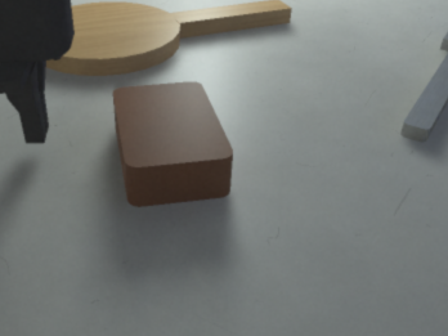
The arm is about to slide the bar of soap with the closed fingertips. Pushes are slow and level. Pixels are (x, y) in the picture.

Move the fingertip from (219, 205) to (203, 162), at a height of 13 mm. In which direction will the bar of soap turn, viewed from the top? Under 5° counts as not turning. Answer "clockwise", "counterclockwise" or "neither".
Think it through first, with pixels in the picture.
In the picture, it goes mostly up.
The center of mass is at (167, 138).
The push's line passes right of the center of mass.
Pushing up, right of the center of mass, turns it counterclockwise.
Answer: counterclockwise
